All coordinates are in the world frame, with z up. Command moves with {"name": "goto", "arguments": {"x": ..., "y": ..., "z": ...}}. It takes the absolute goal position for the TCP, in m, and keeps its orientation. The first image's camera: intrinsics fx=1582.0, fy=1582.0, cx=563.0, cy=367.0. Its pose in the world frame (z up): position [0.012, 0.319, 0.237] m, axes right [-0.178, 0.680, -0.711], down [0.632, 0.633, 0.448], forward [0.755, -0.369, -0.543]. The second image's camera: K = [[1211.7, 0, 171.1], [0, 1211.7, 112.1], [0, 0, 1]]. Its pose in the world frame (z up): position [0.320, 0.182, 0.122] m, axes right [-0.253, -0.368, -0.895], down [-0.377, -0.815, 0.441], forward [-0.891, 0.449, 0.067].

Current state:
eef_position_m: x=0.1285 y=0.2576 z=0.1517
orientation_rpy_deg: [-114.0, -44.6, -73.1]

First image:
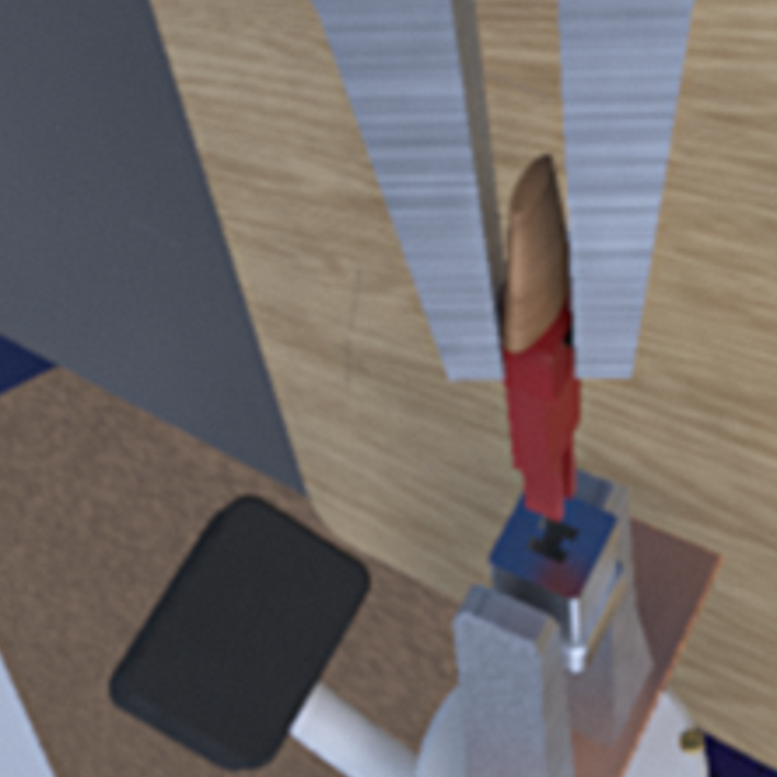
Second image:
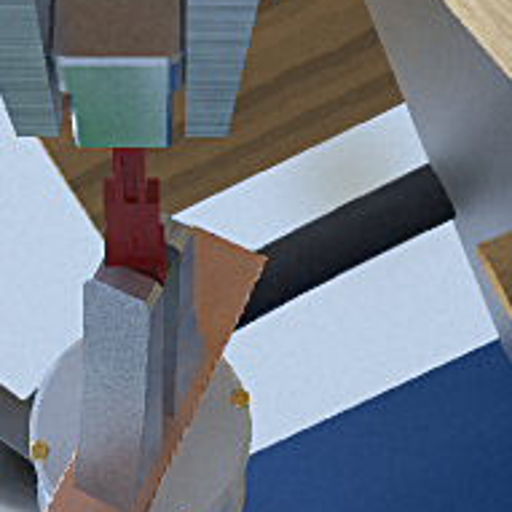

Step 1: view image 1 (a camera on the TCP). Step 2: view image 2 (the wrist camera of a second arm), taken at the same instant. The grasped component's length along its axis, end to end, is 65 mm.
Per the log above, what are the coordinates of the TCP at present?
x=0.1285 y=0.2576 z=0.1517
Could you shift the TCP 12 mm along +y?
{"name": "goto", "arguments": {"x": 0.1285, "y": 0.2696, "z": 0.1517}}
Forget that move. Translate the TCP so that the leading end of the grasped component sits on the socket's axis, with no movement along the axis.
{"name": "goto", "arguments": {"x": 0.1285, "y": 0.2577, "z": 0.1518}}
